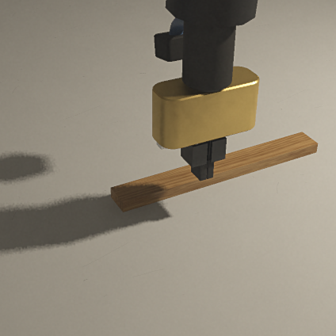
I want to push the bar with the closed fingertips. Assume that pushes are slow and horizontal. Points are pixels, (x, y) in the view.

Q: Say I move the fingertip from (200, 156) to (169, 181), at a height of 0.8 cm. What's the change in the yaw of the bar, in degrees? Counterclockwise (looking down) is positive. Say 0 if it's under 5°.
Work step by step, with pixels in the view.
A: In the view, it goes mostly left.
The center of mass is at (219, 168).
The push's line passes above the center of mass.
Pushing left, above the center of mass, turns it counterclockwise.
Answer: 9
